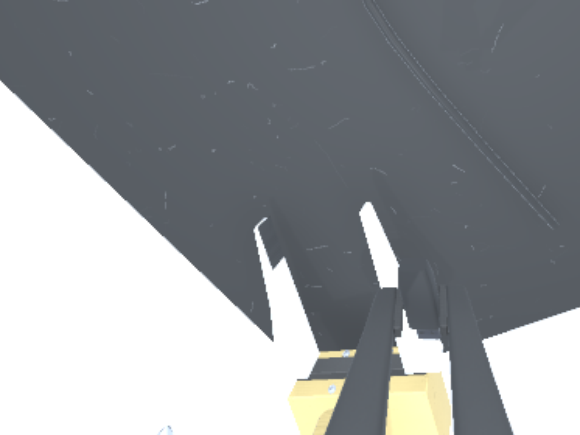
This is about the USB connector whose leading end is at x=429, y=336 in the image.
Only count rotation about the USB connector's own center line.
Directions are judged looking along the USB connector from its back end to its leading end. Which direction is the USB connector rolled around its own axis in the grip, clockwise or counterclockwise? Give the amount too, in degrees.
10° clockwise
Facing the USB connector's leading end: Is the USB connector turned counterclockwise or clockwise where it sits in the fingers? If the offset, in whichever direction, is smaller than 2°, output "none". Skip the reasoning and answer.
Counterclockwise
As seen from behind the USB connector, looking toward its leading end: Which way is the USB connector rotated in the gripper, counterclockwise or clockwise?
Clockwise
